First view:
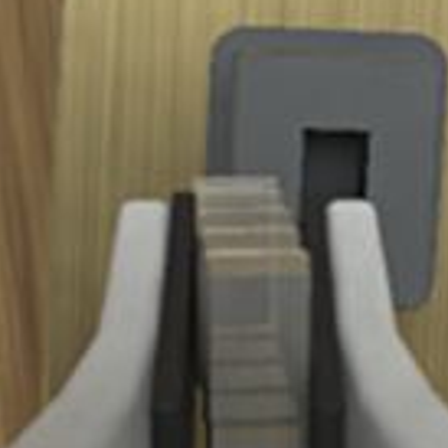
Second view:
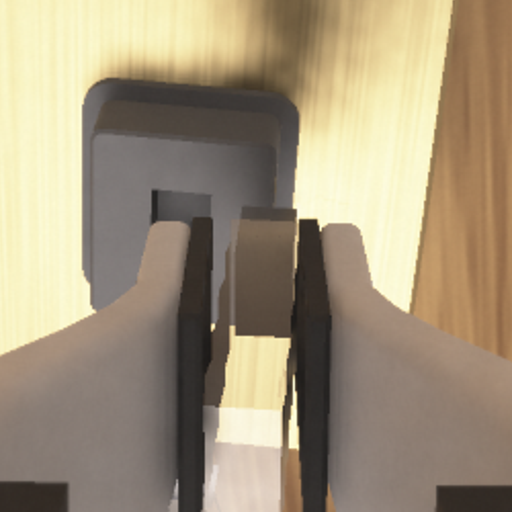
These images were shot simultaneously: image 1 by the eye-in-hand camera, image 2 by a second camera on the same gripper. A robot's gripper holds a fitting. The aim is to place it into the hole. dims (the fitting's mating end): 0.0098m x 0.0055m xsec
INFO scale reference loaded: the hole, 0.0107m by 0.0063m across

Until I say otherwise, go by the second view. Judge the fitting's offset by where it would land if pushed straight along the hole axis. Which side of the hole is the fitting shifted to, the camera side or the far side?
The camera side, 4.6 mm.

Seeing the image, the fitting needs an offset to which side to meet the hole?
The left

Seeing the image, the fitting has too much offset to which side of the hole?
The right

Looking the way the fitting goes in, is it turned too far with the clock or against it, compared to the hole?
Against it

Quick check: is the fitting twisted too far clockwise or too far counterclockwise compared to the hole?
counterclockwise
